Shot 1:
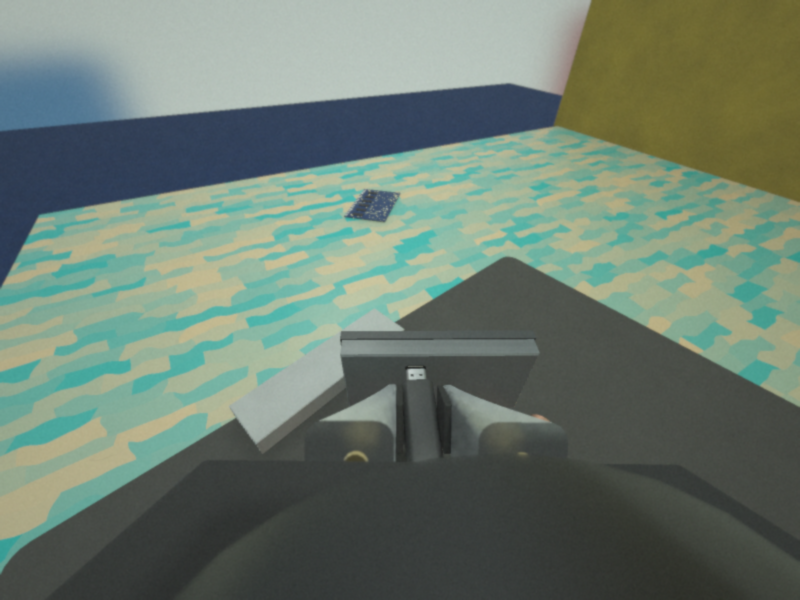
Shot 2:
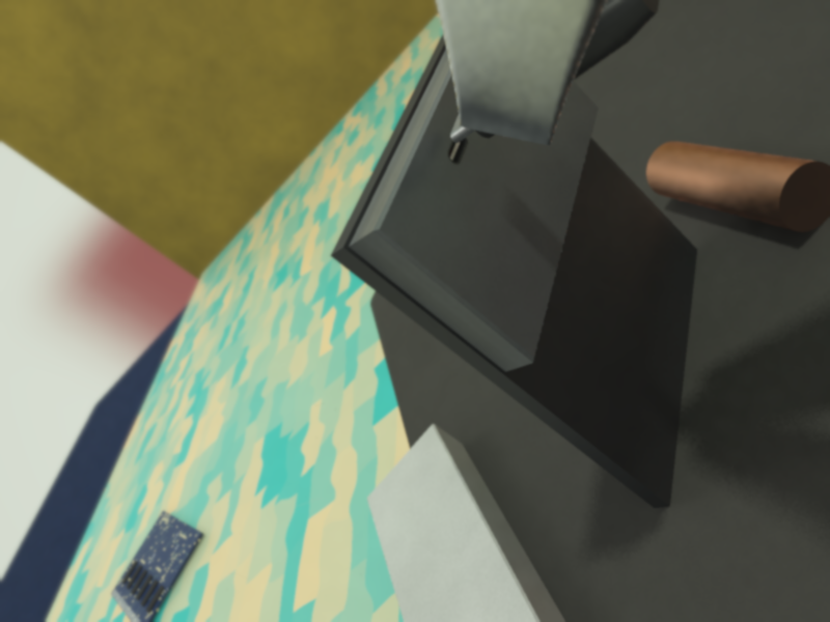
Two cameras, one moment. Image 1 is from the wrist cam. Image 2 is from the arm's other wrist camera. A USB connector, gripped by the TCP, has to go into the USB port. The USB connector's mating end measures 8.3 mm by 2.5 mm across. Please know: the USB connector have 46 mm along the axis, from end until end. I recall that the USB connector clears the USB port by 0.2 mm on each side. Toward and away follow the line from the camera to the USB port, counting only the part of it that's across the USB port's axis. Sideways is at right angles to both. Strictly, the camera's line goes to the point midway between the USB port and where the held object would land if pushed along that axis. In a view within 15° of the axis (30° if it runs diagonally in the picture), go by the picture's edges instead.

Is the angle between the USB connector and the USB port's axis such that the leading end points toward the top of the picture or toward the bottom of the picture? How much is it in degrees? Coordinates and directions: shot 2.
Down, 1 deg

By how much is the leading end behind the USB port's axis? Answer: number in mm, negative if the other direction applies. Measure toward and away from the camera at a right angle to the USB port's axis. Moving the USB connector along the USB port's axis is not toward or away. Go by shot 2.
-1.5

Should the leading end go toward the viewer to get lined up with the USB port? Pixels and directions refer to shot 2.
No

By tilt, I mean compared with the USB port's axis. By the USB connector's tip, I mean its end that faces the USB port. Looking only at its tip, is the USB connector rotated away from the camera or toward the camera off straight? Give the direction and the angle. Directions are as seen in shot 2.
Toward the camera, 2°

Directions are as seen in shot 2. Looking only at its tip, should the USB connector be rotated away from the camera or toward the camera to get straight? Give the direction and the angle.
Away from the camera, 2°

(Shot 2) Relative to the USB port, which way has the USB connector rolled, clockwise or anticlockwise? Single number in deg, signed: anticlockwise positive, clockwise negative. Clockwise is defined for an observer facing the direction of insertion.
0

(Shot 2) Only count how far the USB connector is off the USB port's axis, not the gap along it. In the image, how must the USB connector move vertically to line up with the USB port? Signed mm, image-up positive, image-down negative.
-3.1 mm

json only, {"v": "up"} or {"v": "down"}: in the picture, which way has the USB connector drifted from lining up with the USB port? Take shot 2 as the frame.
{"v": "up"}
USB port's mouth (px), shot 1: (415, 367)
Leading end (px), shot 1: (415, 370)
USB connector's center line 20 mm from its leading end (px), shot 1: (420, 413)
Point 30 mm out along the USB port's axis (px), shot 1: (420, 433)
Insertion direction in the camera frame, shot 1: [-0.02, -0.67, 0.74]
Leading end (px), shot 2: (457, 129)
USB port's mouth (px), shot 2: (457, 147)
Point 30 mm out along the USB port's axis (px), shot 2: (567, 71)
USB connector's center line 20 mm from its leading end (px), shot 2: (530, 75)
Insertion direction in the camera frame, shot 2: [-0.62, 0.30, 0.73]
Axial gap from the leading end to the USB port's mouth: 3.7 mm
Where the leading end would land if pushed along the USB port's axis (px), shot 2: (445, 137)
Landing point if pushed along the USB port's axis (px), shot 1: (415, 363)
